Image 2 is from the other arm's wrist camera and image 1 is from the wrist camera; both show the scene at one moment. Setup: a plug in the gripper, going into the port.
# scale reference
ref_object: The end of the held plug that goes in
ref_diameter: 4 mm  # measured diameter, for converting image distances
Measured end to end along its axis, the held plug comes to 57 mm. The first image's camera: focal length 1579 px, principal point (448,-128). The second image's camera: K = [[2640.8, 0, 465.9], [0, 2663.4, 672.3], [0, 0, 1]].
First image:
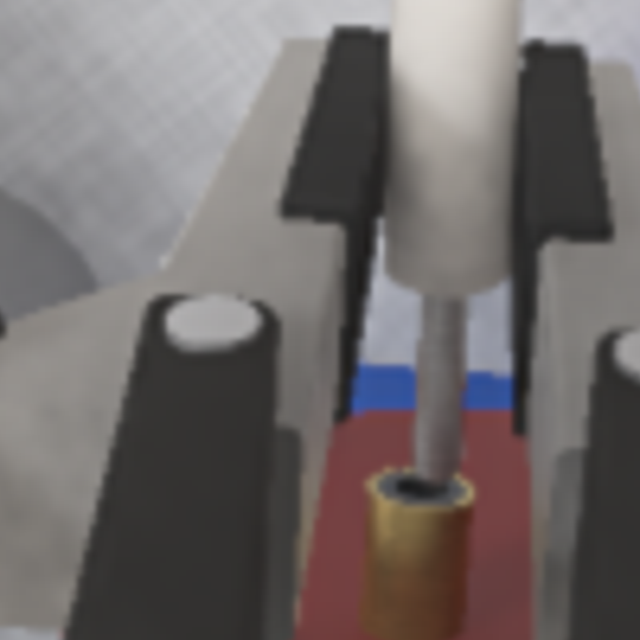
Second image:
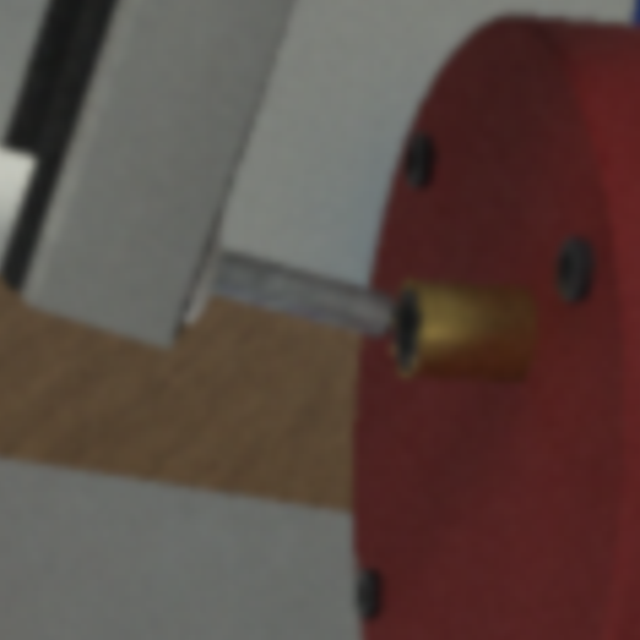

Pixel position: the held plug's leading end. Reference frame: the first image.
(436,474)
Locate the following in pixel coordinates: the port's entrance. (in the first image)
(421,488)
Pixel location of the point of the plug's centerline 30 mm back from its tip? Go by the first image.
(452,123)
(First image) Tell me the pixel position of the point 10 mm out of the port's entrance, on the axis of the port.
(430,365)
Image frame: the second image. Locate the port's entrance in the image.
(407,328)
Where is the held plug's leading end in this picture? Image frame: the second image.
(389,317)
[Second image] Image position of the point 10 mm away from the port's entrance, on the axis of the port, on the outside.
(299,323)
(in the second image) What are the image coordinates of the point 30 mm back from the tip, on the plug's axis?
(69,230)
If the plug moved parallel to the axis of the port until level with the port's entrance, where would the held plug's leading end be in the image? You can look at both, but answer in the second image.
(404,318)
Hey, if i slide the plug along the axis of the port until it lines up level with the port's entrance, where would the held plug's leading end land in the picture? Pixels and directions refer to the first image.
(435,492)
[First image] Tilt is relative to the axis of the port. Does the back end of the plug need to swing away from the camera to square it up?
Yes
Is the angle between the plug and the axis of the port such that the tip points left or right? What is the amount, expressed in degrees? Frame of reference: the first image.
right, 2 degrees
